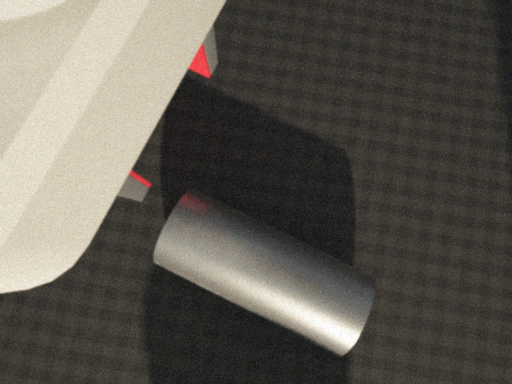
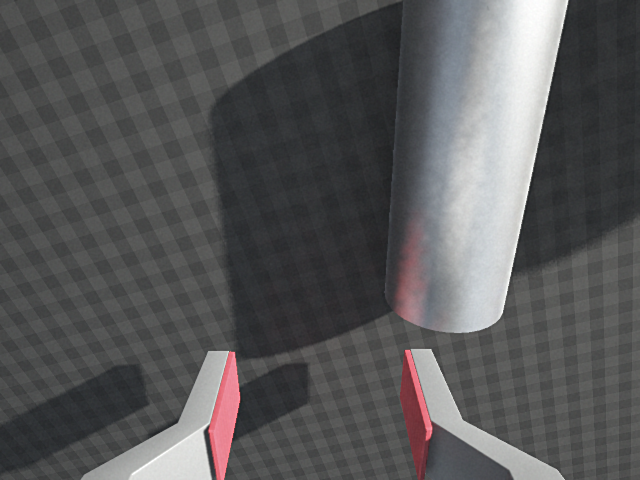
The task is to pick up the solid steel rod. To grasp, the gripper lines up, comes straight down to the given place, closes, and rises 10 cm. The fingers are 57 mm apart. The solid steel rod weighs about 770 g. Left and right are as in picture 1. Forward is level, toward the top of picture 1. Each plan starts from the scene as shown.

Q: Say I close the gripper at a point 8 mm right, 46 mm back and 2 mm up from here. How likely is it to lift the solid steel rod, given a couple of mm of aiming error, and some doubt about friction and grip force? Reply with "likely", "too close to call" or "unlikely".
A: unlikely

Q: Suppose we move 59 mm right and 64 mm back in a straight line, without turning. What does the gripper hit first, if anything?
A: The solid steel rod

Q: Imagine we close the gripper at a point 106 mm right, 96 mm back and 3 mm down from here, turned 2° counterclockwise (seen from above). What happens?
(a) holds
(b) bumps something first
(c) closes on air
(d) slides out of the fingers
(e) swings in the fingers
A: c

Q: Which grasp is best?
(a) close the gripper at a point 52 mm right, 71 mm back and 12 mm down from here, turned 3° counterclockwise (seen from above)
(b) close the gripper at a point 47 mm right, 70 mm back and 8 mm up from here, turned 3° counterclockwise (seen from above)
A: (a)

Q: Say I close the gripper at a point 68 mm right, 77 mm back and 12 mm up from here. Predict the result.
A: It slips out of the fingers as they lift.

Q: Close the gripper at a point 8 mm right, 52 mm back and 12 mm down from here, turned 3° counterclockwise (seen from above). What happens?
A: It swings in the fingers, since they grip too far from its center of mass.

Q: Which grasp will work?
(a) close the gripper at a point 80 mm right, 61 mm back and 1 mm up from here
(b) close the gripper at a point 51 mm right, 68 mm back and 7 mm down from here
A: (b)

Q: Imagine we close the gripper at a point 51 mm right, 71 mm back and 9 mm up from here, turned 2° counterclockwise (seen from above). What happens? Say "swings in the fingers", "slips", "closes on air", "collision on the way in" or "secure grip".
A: slips

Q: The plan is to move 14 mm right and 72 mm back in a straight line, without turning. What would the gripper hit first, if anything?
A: The solid steel rod

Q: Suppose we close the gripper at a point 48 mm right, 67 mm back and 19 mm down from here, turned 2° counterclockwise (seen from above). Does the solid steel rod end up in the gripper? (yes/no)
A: yes

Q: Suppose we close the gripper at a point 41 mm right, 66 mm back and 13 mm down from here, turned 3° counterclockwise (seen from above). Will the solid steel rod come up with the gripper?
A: Yes

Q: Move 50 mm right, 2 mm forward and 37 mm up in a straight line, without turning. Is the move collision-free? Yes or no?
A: Yes

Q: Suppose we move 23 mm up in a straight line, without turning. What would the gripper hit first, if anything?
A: Nothing

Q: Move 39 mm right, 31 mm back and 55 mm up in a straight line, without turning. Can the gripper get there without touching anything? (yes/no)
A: yes
